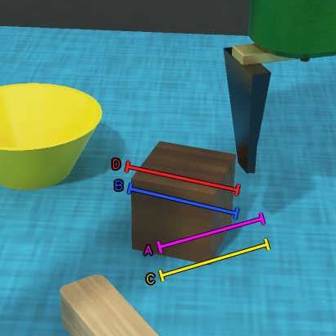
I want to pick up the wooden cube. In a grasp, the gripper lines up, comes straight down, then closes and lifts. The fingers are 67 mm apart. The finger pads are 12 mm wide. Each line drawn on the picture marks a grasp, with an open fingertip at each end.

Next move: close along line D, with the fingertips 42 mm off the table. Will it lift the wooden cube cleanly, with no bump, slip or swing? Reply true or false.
true
